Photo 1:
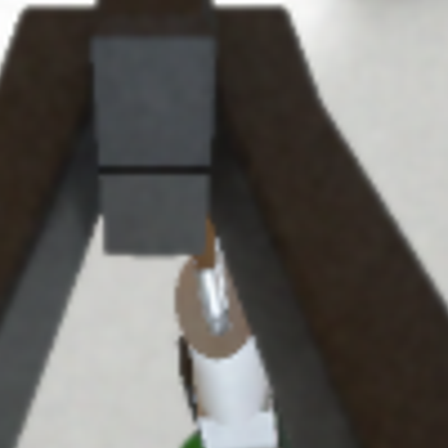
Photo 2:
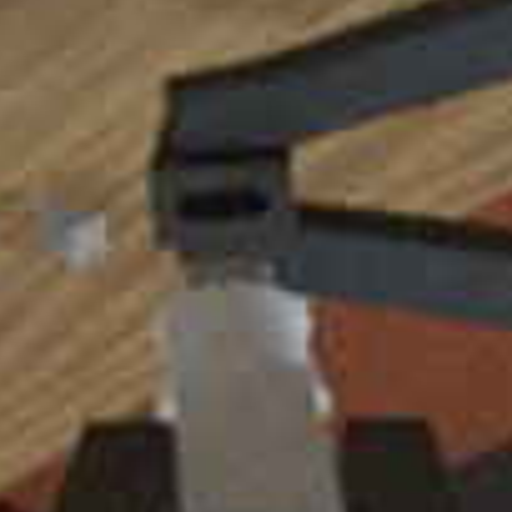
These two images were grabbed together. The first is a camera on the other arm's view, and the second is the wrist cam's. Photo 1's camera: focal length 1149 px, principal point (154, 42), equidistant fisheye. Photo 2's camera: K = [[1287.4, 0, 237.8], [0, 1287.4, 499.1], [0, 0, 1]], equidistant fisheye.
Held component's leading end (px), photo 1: (203, 236)
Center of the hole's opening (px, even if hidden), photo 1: (154, 186)
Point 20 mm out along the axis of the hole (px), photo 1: (154, 273)
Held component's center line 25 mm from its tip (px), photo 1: (223, 338)
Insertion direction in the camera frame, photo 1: [0.00, -0.70, -0.71]
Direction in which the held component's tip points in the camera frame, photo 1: [-0.15, -0.74, -0.66]
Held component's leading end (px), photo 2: (224, 270)
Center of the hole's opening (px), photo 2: (222, 204)
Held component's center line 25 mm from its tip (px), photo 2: (237, 363)
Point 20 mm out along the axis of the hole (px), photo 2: (220, 246)
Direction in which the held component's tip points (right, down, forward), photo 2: [-0.07, -0.61, 0.79]
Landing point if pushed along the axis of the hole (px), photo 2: (225, 246)
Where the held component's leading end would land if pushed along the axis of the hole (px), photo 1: (206, 186)

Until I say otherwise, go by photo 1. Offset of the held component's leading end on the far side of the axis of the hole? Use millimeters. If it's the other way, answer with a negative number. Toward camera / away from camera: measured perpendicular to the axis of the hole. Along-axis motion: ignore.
0.3

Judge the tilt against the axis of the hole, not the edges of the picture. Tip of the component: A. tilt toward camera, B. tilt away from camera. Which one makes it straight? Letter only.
A

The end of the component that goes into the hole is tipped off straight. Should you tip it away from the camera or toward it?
toward

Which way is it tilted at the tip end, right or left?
left

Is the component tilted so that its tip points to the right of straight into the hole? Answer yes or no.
no
